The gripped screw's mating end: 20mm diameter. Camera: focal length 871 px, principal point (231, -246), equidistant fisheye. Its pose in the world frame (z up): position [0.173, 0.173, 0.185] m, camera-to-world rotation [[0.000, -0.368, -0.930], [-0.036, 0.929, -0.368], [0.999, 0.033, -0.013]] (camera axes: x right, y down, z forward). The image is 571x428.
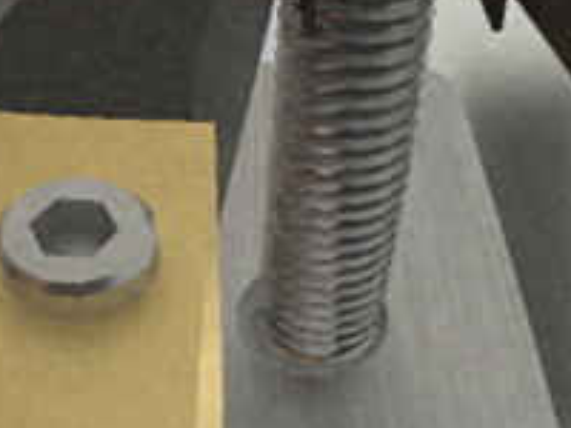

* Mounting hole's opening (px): (312, 315)
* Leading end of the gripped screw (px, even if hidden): (317, 322)
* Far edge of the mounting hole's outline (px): (319, 270)
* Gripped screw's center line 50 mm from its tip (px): (348, 79)
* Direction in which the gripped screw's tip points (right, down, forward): [-0.03, 0.97, 0.23]
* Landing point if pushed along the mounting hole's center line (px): (317, 324)
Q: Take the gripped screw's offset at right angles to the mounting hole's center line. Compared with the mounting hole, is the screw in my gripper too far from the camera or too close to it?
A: It's too close to the camera.
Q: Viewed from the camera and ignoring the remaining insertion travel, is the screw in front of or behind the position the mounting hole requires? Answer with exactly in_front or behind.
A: in_front
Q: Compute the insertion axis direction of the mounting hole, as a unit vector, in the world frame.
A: [-0.62, 0.78, 0.00]
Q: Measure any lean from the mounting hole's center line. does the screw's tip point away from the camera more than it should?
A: no
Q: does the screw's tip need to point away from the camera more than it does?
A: yes
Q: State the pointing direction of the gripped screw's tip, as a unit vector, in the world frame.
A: [-0.58, 0.82, 0.00]
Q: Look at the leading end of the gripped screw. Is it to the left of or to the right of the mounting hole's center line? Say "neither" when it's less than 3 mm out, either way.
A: neither
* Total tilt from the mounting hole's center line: 3°
